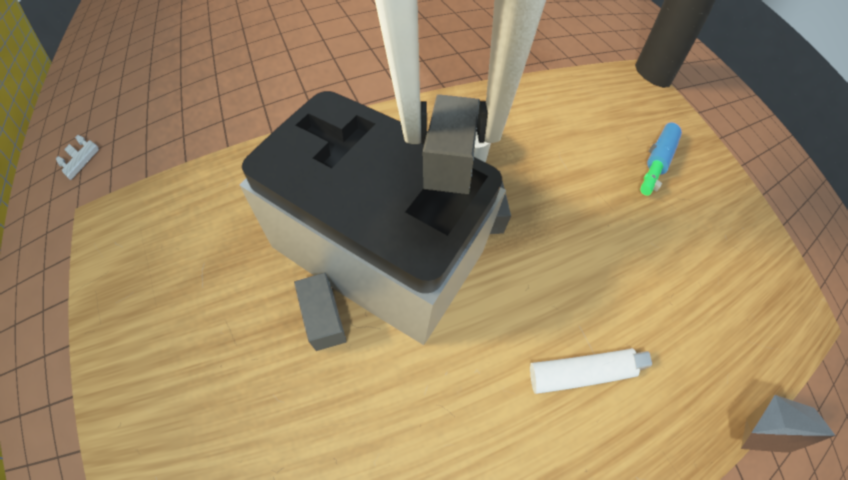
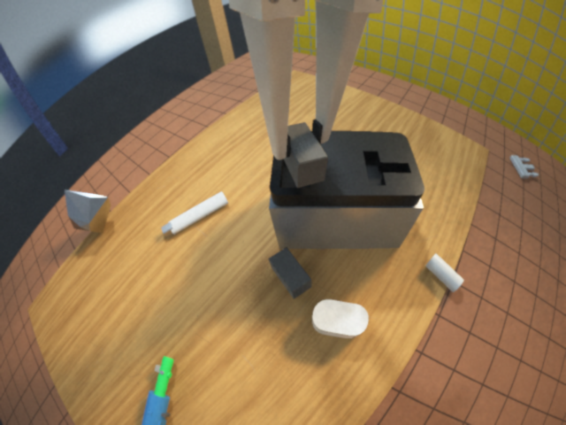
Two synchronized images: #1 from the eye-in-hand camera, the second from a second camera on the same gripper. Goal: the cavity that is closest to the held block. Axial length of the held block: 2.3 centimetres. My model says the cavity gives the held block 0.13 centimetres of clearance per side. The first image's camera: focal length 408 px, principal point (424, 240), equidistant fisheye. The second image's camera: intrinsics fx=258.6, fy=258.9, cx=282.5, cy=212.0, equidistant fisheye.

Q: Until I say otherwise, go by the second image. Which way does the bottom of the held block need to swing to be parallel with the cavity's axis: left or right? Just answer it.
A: right
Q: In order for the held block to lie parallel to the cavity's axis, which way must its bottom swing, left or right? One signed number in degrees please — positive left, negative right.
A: -5
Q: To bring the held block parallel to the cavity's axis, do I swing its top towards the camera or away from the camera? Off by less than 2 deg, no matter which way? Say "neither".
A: neither
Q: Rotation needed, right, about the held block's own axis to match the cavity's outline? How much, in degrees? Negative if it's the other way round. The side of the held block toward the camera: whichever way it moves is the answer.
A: -22
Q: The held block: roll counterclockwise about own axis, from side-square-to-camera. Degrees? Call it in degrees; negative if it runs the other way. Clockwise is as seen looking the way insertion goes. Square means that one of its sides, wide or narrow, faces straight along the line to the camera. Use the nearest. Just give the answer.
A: 23
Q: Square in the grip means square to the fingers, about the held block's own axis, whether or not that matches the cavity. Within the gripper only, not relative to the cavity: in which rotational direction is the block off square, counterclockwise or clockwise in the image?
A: Clockwise
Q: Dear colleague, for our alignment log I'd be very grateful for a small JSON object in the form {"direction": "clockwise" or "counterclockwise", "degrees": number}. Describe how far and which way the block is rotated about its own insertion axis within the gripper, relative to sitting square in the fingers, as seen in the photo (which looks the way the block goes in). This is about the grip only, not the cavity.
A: {"direction": "clockwise", "degrees": 11}
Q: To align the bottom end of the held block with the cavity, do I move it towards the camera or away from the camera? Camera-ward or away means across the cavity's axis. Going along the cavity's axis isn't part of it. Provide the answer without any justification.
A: away
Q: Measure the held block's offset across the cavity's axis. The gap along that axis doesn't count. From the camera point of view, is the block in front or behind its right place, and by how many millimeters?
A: In front, 9 mm
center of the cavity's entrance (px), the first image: (448, 193)
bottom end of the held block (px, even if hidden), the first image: (451, 161)
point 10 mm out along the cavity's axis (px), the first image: (450, 179)
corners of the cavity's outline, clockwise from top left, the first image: (448, 155), (488, 176), (447, 236), (404, 212)
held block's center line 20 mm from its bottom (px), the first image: (453, 126)
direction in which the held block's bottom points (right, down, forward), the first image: [0.01, 0.54, 0.84]
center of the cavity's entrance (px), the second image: (295, 167)
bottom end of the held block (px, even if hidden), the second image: (300, 165)
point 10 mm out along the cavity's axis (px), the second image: (294, 157)
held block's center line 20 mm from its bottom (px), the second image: (302, 143)
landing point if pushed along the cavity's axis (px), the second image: (301, 175)
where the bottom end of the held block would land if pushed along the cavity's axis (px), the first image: (449, 176)
